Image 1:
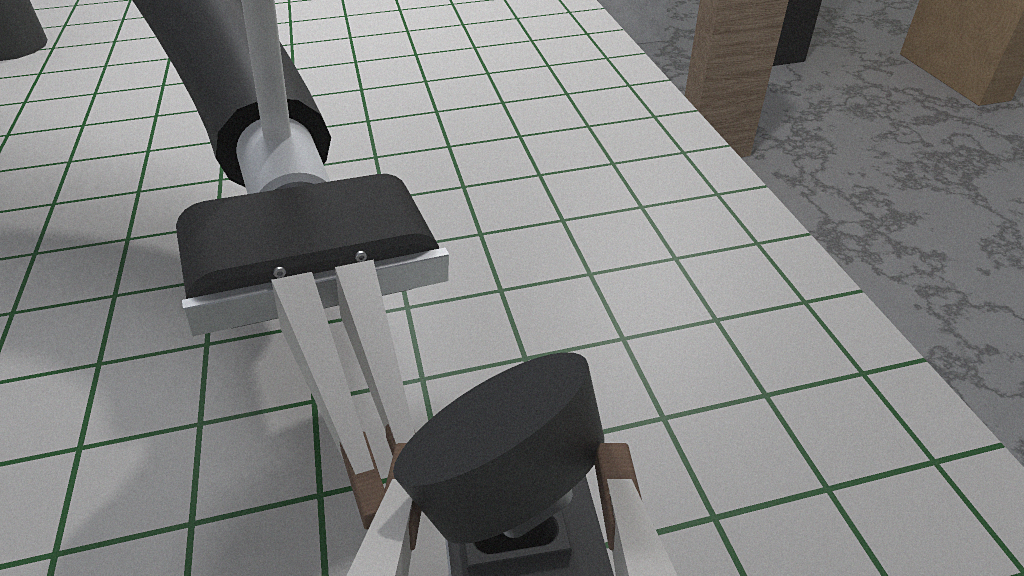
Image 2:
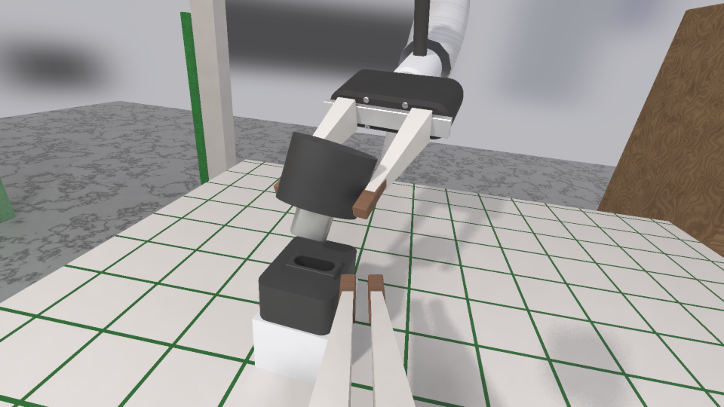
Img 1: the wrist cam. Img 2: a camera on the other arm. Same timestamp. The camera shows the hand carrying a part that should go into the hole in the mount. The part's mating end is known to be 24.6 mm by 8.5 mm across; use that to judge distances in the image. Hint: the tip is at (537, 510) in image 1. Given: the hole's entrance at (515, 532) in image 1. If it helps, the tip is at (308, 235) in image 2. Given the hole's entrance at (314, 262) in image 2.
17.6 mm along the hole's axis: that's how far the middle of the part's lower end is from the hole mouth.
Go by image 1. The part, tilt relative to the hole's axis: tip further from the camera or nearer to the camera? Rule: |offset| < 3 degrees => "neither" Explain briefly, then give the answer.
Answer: Tip at (537, 510)
50 mm back along its center line: (503, 439)
If it were straight, that would be at (539, 407)
The difference has a component of 27.7 px nearer to the camera
At about 3.22 px/mm, that's 27.7 / 3.22 = 8.6 mm
Its upper end leans asin(8.6 / 50) = 10° that way, so its tip points further from the camera
Final answer: Further
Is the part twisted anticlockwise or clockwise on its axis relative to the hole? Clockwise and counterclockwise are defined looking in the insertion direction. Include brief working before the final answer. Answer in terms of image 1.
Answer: Across its tip, its midline runs from (505, 531) to (568, 489)
Matched to the hole, that would run from (500, 519) to (573, 500)
So it's rolled about 19° anticlockwise
Final answer: Anticlockwise
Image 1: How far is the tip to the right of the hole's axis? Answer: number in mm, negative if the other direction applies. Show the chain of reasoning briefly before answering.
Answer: Tip at (537, 510), hole at (515, 532)
Gap along the axis ≈ 17.6 mm
Pushed straight in, it lands at (536, 538)
Its miss has a component of 21.2 px to the right
Scale that way ≈ 3.1 px/mm
Offset = 21.2 / 3.1 = 6.8 mm
Final answer: 6.8
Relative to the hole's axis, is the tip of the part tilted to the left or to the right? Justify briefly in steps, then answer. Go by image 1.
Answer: Tip at (537, 510)
50 mm back along its center line: (503, 439)
If it were straight, that would be at (539, 407)
The difference has a component of 35.6 px to the left
At about 3.95 px/mm, that's 35.6 / 3.95 = 9.0 mm
Its upper end leans asin(9.0 / 50) = 10° that way, so its tip points to the right
Final answer: Right
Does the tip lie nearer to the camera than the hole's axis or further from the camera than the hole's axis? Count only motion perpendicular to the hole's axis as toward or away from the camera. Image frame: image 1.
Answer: Nearer
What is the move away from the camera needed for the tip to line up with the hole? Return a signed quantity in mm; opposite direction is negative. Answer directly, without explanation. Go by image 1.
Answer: 2.2
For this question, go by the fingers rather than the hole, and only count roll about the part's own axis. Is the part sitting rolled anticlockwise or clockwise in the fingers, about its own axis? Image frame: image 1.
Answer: Anticlockwise
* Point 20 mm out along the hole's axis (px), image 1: (514, 499)
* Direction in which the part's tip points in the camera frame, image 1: [0.20, 0.60, 0.78]
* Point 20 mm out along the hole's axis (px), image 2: (315, 237)
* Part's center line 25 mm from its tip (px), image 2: (318, 201)
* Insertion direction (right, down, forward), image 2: [-0.10, 0.90, 0.42]
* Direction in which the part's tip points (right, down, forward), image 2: [-0.33, 0.89, 0.32]
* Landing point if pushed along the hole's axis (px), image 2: (307, 258)
